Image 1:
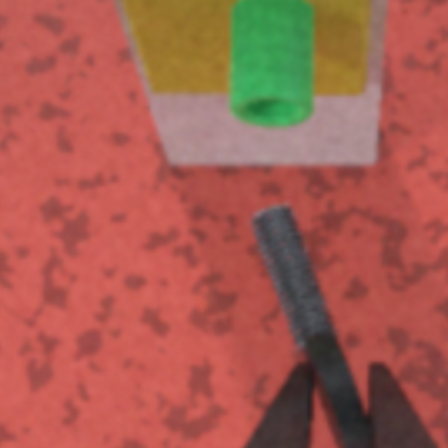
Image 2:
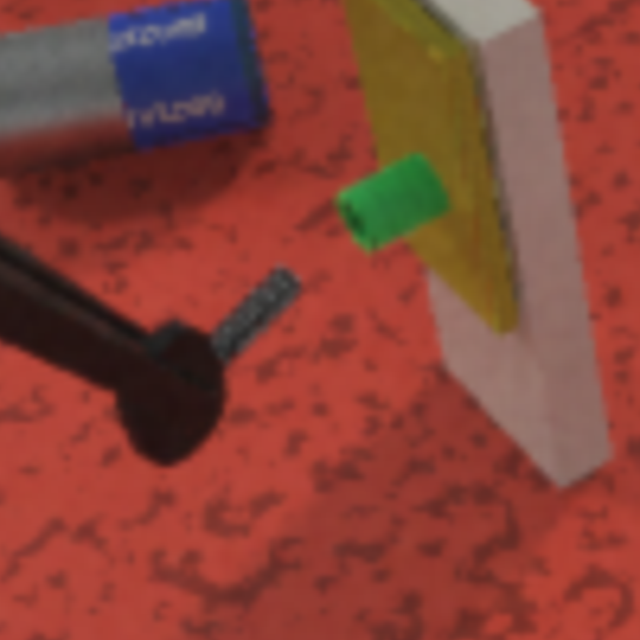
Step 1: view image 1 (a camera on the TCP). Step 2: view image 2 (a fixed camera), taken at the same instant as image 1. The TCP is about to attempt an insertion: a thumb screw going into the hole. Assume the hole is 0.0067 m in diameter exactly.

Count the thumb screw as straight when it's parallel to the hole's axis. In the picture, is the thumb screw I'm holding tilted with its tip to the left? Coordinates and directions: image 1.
Yes
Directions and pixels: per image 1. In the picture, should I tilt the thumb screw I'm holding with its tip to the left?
No
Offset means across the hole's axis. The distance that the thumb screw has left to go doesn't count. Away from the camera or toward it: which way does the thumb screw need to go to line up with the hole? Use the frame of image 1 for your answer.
toward
